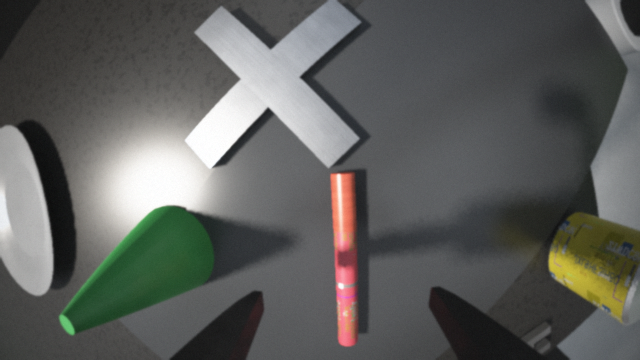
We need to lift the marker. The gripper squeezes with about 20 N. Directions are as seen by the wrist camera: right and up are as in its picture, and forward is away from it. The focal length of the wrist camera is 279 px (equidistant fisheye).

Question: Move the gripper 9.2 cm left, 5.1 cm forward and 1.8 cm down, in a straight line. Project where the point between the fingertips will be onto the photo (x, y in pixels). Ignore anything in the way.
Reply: [219, 290]

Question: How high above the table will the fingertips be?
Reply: 1.9 cm

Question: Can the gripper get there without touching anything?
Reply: No
